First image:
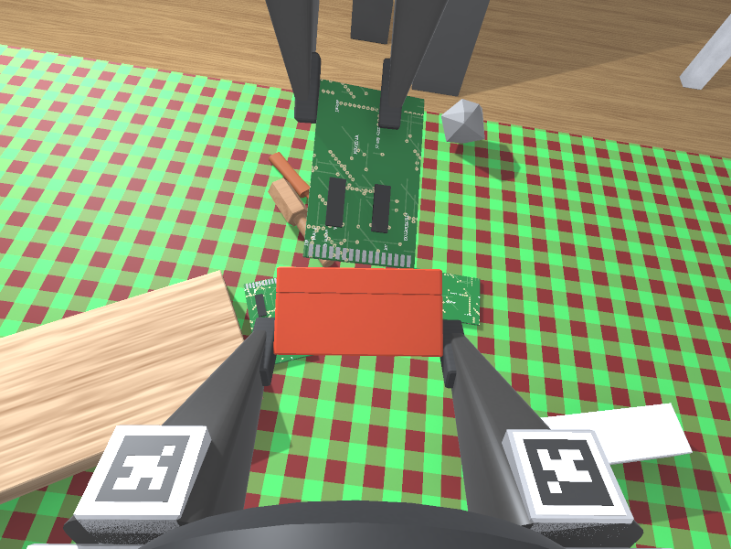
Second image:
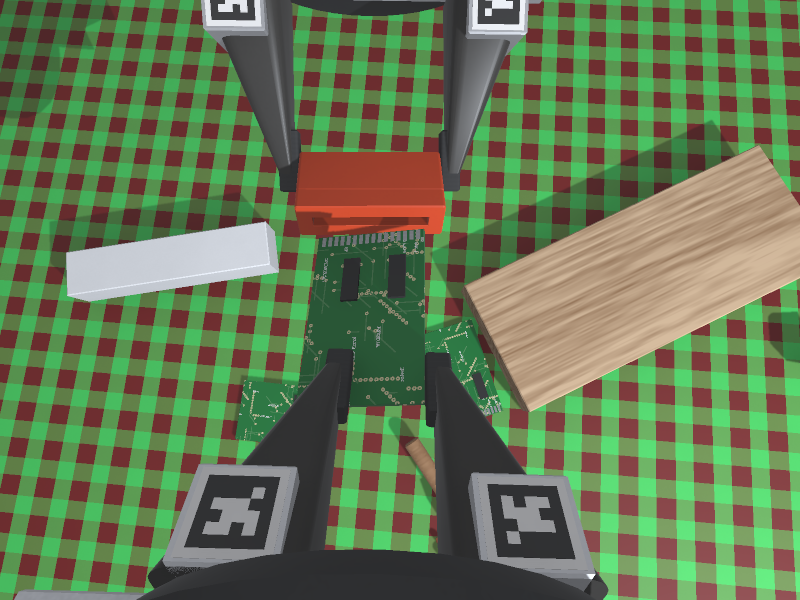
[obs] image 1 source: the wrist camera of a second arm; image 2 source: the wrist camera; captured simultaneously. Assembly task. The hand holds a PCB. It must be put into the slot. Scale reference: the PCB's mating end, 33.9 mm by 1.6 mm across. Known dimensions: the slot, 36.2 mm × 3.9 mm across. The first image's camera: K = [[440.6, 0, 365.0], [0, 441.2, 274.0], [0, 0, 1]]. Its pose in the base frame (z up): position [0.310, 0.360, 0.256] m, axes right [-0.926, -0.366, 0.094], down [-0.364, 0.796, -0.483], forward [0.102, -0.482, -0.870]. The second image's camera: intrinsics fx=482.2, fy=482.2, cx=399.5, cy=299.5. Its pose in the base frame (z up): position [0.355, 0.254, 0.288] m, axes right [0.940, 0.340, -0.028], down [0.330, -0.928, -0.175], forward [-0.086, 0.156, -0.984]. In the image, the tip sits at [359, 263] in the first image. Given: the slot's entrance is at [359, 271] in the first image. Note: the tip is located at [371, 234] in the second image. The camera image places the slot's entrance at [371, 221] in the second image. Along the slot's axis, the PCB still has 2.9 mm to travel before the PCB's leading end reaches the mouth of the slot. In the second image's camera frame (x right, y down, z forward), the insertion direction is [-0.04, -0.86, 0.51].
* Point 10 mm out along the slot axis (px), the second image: [371, 247]

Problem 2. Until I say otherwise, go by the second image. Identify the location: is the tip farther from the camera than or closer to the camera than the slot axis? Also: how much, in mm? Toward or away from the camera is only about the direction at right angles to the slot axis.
2.9 mm farther

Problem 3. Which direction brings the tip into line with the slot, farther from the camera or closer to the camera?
Closer
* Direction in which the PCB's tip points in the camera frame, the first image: [-0.08, 0.99, -0.14]

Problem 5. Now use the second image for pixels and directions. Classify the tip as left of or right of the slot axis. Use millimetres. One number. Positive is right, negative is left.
0.1
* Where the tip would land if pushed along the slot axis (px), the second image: [371, 227]
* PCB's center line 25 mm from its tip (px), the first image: [366, 183]

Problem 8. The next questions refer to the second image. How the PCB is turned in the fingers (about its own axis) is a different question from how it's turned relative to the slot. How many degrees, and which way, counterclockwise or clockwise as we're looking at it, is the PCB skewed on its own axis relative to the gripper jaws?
12 degrees counterclockwise

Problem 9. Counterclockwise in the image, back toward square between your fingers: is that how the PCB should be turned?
No

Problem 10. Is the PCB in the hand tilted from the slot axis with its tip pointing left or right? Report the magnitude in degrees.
4° right
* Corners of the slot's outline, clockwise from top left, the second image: [312, 217], [428, 217], [427, 225], [313, 225]

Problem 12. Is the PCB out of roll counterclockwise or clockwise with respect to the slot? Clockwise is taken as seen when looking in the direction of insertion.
Counterclockwise

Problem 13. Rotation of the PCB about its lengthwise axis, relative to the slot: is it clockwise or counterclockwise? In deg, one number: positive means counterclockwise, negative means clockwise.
12
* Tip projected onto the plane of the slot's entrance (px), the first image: [359, 272]
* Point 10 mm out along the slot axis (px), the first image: [360, 238]
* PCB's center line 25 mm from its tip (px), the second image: [366, 302]
